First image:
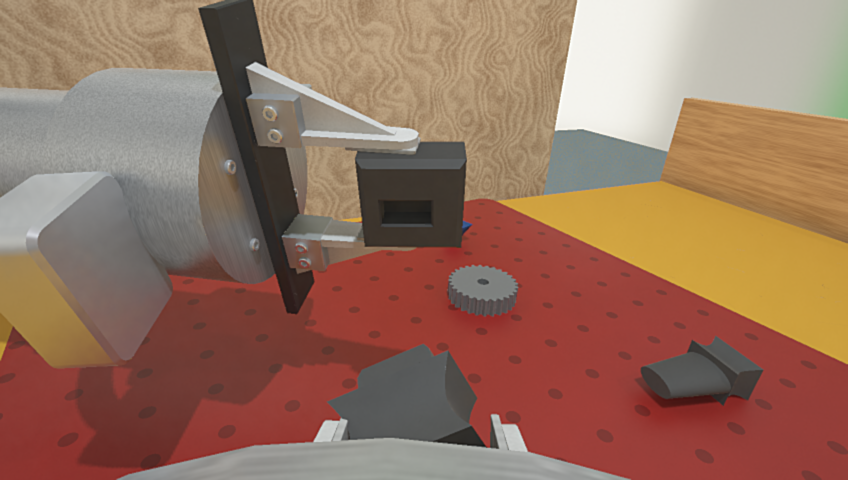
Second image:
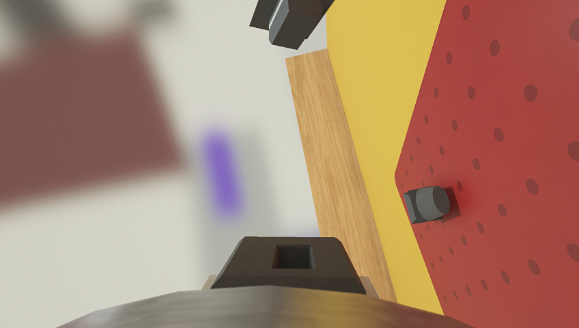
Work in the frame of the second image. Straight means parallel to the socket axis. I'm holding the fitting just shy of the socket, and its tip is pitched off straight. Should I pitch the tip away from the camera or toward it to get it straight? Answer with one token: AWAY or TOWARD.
AWAY
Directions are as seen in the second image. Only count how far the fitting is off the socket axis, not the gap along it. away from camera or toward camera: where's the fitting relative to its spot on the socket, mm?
away from camera, 2.0 mm
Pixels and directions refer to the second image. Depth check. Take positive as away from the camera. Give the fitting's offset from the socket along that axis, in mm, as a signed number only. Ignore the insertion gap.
+2.0
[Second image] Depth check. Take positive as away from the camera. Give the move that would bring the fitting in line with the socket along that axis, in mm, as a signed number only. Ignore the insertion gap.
-2.0
